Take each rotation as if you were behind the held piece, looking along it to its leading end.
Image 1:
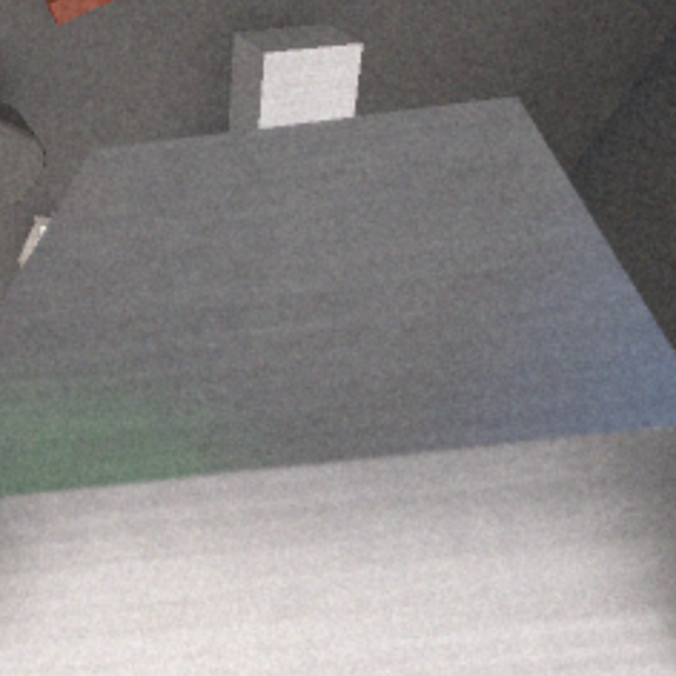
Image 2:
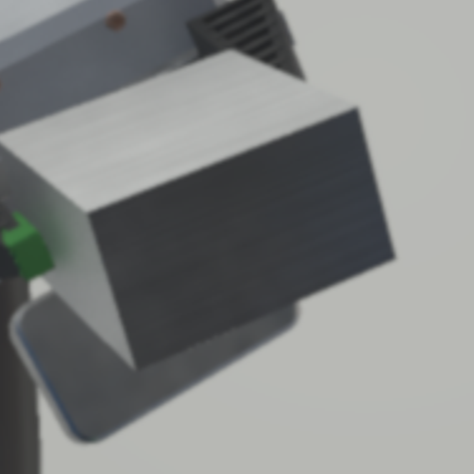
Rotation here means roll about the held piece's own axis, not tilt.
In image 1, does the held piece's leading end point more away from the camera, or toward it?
Away
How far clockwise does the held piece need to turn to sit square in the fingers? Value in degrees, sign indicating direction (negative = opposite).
+7
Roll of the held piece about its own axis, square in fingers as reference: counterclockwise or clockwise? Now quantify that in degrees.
Counterclockwise, 7 deg
